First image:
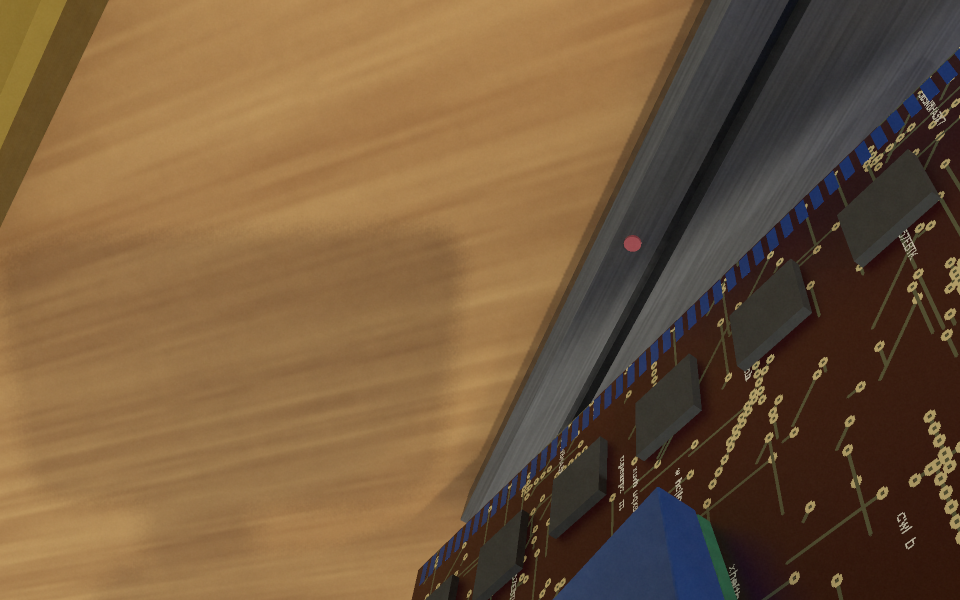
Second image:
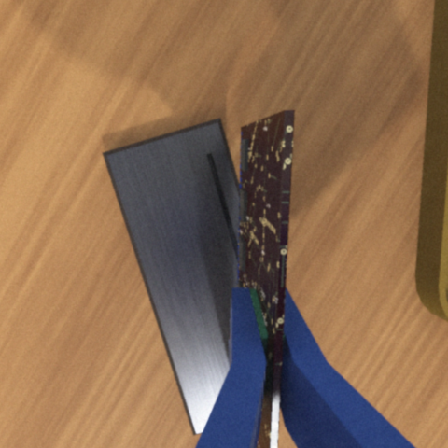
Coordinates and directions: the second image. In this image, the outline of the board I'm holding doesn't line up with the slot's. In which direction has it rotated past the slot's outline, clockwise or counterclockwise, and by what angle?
Clockwise, 16°.
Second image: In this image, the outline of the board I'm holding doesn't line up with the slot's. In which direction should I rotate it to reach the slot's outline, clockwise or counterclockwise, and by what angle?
Counterclockwise, 16°.
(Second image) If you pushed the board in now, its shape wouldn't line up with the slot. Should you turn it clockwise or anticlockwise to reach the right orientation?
Turn it anticlockwise.
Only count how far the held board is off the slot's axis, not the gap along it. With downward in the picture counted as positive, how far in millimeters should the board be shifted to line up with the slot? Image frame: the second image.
+5.5 mm
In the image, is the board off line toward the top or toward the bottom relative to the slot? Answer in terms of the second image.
Toward the top
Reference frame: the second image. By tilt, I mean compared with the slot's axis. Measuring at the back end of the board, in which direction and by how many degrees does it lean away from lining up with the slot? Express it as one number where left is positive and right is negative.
+3°
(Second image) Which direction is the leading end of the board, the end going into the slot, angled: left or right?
right
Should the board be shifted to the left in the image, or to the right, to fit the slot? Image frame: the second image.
It should be shifted to the right.
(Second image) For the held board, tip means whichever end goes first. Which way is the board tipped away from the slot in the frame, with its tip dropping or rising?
rising
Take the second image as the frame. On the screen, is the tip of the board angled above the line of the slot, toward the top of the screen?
Yes
